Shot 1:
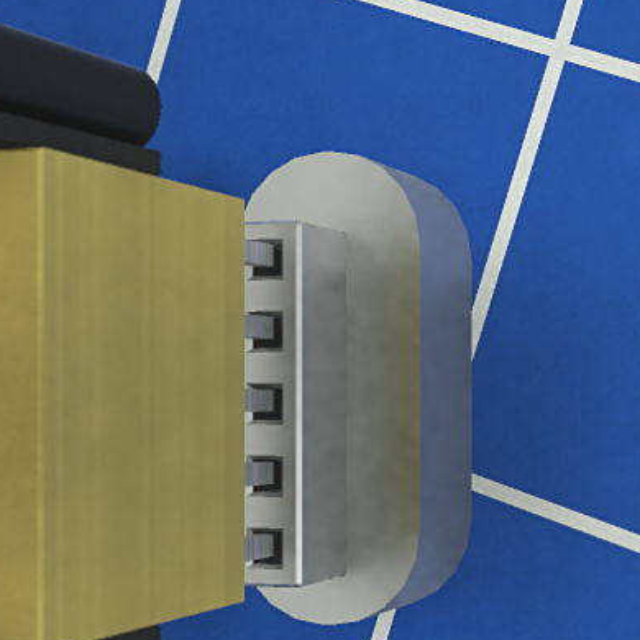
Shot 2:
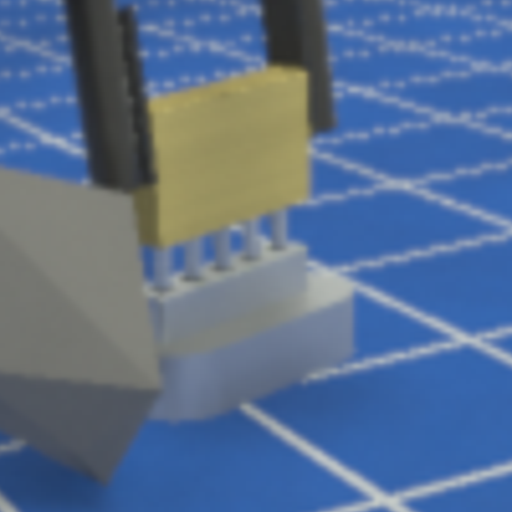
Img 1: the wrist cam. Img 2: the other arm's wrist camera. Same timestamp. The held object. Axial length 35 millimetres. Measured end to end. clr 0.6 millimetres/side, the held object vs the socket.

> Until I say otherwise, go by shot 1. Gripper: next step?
It's lined up and straight, so push it straight in.
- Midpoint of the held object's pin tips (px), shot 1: (263, 400)
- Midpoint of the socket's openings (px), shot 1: (264, 404)
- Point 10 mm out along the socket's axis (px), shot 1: (202, 404)
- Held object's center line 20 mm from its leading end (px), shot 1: (128, 400)
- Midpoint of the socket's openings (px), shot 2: (222, 267)
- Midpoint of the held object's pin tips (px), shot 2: (223, 266)
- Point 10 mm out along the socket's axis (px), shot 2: (219, 217)
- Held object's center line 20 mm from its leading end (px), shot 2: (218, 165)
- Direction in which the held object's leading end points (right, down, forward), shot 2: [0.07, 0.94, 0.35]
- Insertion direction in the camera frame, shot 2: [0.07, 0.94, 0.35]
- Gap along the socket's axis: 0.0002 m
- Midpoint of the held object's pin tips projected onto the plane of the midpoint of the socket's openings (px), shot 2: (223, 266)
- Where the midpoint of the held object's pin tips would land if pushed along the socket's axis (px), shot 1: (264, 400)
